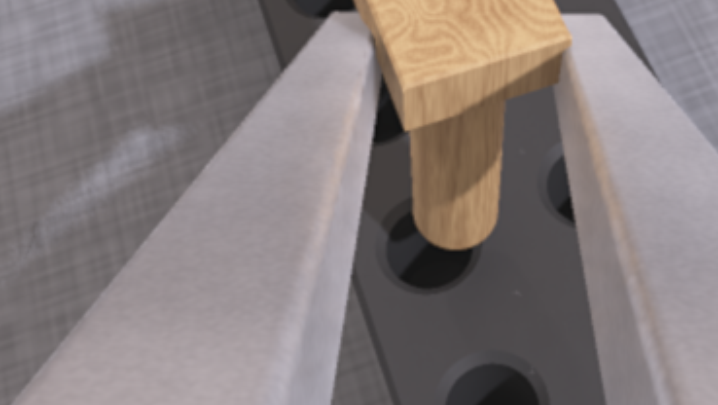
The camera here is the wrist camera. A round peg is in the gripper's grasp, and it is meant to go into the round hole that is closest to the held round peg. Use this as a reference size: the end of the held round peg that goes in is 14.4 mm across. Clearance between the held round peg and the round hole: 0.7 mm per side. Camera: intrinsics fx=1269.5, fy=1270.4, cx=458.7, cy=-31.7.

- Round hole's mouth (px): [428, 242]
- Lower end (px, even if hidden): [455, 215]
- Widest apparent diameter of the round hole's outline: 89 px
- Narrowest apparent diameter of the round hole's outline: 81 px
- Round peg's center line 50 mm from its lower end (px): [457, 53]
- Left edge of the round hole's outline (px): [385, 253]
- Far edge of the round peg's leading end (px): [449, 189]
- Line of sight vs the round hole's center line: 25°
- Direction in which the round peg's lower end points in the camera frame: [-0.01, 0.61, 0.79]
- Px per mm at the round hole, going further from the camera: 5.2
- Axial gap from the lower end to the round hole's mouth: 8.8 mm
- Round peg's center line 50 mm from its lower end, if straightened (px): [423, 62]
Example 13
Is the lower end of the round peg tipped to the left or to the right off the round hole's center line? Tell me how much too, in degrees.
Left, 6°
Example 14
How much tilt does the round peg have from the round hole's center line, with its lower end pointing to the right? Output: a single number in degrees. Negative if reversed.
-6
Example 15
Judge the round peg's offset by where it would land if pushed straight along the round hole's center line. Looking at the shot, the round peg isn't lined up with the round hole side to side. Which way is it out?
Right
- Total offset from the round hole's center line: 5.7 mm
